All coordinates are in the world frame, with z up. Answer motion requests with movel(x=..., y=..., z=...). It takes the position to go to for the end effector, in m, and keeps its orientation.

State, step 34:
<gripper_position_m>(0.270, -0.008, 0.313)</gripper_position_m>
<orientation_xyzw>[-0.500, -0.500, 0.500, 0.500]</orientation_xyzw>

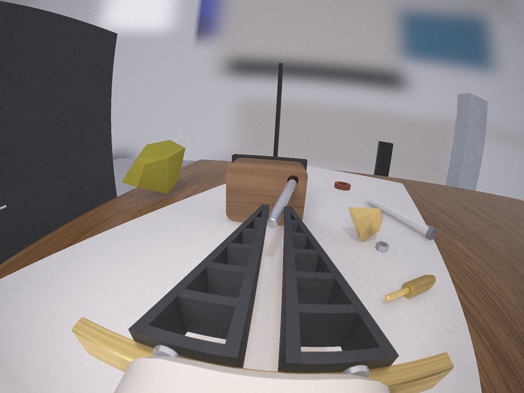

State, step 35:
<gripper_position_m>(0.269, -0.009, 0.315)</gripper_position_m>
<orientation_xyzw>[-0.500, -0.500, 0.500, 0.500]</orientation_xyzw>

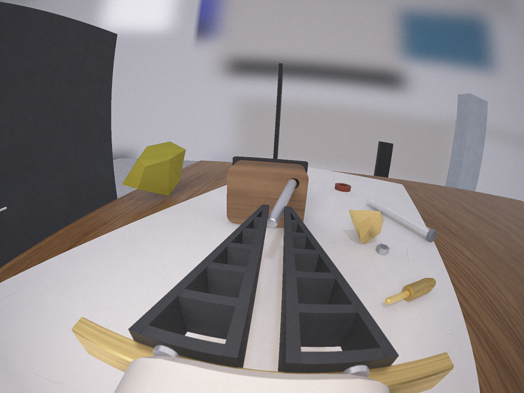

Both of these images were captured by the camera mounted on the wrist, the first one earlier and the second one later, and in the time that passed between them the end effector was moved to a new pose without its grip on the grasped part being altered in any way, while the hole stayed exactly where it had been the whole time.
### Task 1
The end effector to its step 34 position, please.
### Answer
movel(x=0.270, y=-0.008, z=0.313)
